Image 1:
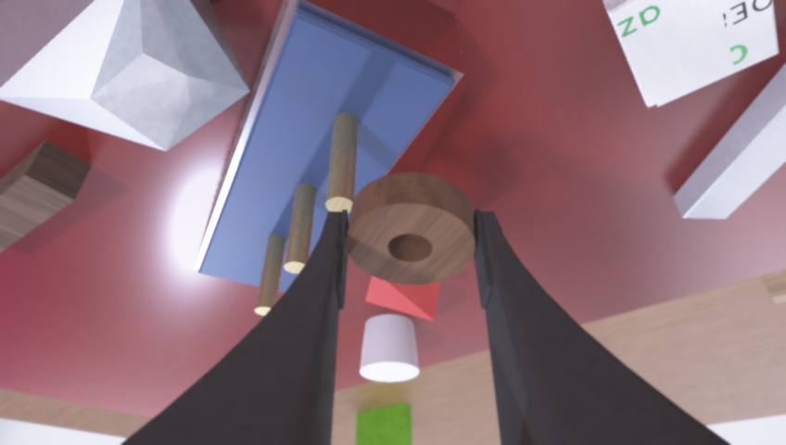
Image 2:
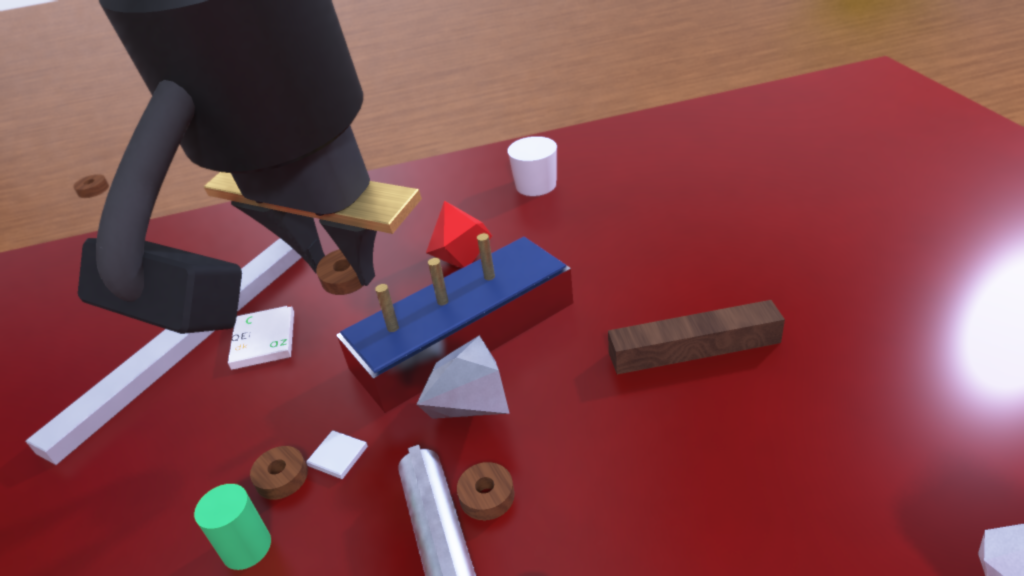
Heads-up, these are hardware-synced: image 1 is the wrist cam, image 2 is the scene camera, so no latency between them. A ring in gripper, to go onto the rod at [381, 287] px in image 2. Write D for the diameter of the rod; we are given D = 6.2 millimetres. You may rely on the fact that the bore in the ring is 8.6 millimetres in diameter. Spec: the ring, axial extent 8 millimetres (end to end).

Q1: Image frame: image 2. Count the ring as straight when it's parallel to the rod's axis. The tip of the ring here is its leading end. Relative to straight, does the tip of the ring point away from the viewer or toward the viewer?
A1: away

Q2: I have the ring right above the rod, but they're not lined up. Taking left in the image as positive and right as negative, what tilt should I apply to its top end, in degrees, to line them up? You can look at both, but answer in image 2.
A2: -2°

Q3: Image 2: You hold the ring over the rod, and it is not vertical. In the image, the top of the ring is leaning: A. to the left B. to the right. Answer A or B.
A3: A

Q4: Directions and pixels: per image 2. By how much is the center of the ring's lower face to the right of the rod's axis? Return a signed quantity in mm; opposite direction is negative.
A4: -14.9

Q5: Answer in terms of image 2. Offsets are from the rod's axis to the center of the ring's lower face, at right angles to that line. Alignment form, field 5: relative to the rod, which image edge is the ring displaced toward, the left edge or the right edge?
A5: Left edge

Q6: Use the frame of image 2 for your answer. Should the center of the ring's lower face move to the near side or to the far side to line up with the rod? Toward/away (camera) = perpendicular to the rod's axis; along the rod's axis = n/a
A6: near side

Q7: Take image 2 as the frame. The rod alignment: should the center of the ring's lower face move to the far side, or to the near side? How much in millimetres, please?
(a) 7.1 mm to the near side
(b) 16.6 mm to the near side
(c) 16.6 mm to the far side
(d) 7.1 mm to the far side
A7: a
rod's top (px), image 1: (339, 205)
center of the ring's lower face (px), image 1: (411, 216)
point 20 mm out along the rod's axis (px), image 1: (333, 286)
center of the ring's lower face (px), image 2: (346, 277)
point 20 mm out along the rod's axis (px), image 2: (372, 255)
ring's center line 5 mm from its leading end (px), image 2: (343, 270)
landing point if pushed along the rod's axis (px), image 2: (349, 288)
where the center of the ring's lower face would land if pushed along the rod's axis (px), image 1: (410, 189)

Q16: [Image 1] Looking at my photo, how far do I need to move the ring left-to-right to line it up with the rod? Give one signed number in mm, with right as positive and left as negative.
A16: -15.2 mm

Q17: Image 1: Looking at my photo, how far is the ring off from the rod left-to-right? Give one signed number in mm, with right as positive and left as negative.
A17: +15.2 mm

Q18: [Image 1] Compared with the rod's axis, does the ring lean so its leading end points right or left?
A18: right

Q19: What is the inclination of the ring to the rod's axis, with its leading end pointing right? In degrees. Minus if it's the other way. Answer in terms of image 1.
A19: 4
